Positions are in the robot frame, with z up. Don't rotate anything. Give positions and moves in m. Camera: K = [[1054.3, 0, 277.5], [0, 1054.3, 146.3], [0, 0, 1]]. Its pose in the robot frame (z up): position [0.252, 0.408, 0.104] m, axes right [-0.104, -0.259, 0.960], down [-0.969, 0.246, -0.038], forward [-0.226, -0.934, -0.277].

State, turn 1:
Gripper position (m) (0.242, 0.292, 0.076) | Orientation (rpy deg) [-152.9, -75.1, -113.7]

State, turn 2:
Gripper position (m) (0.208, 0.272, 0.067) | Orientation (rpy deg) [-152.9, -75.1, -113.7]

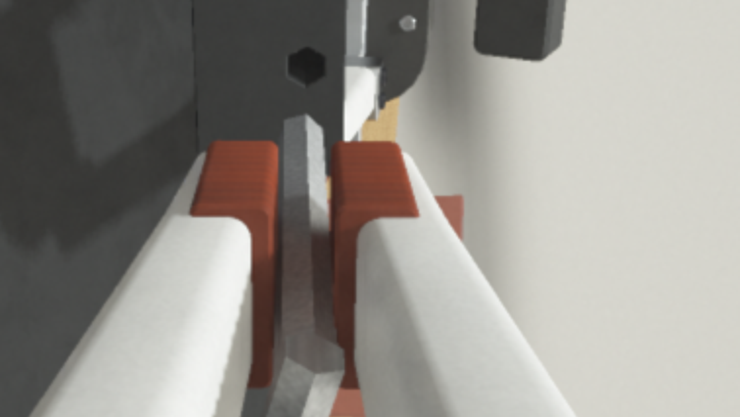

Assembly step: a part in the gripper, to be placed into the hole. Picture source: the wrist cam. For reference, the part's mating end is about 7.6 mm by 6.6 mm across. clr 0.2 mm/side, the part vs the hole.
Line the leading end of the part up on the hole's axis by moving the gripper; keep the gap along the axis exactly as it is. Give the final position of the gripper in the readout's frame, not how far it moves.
(0.210, 0.272, 0.068)

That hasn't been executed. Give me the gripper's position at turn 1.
(0.242, 0.292, 0.076)
